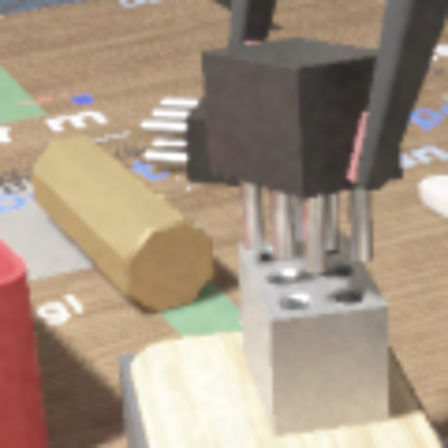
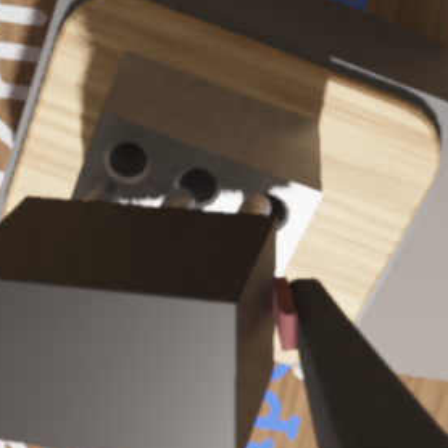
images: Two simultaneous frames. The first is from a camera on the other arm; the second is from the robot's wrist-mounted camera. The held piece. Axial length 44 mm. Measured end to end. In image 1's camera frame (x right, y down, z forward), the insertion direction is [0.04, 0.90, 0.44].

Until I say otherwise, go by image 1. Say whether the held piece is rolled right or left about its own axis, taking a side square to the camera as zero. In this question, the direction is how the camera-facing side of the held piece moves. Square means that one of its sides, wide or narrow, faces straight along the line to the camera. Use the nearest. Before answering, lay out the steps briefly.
Across its tip, its midline runs from (278, 260) to (336, 246)
Square to the camera, that would run from (272, 255) to (343, 251)
So it's rolled about 33° right
Answer: right
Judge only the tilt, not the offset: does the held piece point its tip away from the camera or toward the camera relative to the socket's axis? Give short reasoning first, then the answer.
If it were straight, the held piece would be seen about 64° from end-on
It's seen about 74° from end-on
Its rear end leans 74 - 64 = 10° away from the camera, so its tip points toward the camera
Answer: toward
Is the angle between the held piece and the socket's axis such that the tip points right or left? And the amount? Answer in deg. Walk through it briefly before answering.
Tip at (307, 253)
30 mm back along its center line: (300, 117)
If it were straight, that would be at (304, 124)
The difference has a component of 3.7 px left
At about 4.75 px/mm, that's 3.7 / 4.75 = 0.8 mm
Its rear end leans asin(0.8 / 30) = 2° that way, so its tip points right
Answer: 2° right
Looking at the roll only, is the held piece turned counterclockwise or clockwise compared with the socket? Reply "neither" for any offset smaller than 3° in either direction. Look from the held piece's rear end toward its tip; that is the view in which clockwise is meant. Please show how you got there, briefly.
Across its tip, its midline runs from (278, 260) to (336, 246)
Matched to the socket, that would run from (273, 257) to (342, 249)
So it's rolled about 22° counterclockwise
Answer: counterclockwise
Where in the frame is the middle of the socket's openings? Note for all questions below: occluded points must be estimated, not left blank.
(310, 274)
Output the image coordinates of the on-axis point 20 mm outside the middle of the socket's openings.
(307, 190)
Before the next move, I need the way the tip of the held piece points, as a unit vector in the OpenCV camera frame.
[0.06, 0.96, 0.27]
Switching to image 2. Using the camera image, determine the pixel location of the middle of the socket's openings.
(184, 218)
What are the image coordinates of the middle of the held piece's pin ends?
(181, 235)
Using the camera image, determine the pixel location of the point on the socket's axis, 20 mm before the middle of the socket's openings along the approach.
(172, 280)
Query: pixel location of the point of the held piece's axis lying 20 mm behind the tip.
(146, 290)
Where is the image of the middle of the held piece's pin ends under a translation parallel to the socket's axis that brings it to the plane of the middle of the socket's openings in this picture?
(184, 220)
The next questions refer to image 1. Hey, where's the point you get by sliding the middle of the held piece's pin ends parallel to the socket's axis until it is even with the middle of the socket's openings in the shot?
(308, 274)
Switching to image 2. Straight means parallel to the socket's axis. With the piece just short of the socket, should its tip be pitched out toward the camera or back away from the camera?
Out toward the camera
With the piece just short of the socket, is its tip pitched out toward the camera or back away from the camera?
Back away from the camera
